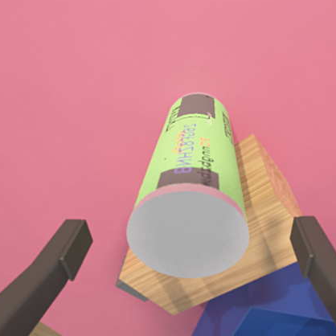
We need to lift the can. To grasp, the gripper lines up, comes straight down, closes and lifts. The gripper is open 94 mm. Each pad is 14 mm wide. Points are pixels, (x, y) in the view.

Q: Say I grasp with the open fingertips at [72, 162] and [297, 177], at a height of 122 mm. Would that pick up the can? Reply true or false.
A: false
